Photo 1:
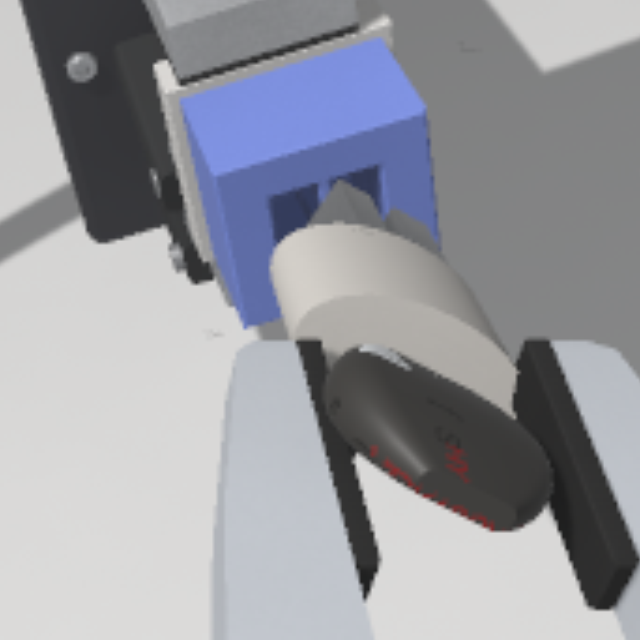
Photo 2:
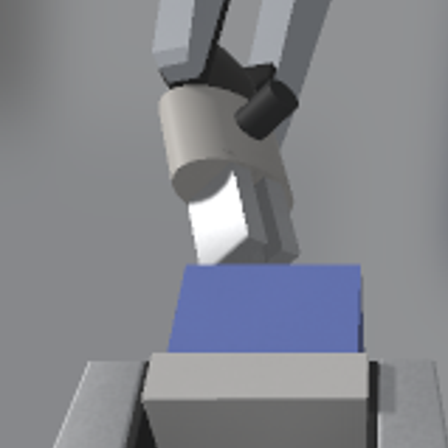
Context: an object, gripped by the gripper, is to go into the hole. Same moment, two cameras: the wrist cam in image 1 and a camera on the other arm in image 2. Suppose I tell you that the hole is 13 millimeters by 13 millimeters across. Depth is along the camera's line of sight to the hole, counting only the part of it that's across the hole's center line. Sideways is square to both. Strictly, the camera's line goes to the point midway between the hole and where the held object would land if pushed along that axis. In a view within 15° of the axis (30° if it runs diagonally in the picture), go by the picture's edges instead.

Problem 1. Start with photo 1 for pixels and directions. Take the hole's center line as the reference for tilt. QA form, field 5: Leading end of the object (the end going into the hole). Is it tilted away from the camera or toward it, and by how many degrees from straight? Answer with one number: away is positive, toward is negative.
17.0°

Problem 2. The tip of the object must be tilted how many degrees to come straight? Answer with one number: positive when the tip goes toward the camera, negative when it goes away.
+17.0°

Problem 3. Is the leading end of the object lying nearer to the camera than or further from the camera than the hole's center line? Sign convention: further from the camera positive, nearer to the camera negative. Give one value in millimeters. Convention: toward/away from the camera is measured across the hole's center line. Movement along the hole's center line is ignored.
-5.4

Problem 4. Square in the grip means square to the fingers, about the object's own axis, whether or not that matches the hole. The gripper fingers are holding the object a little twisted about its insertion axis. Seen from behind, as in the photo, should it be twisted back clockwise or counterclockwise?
Counterclockwise

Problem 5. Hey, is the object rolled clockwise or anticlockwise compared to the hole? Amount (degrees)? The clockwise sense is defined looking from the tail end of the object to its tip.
43.4° clockwise

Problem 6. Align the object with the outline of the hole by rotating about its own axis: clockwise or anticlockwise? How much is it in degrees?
43.4° anticlockwise
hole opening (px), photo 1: [331, 225]
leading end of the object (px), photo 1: [352, 241]
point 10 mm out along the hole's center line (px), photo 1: [357, 275]
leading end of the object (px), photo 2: [251, 265]
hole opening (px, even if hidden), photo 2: [280, 317]
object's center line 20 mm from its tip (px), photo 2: [231, 175]
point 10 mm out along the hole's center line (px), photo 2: [286, 267]
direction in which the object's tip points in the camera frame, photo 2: [0.28, 0.72, -0.63]
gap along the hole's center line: 10.3 mm
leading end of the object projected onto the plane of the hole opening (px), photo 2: [244, 316]
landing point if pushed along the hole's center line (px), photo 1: [325, 189]
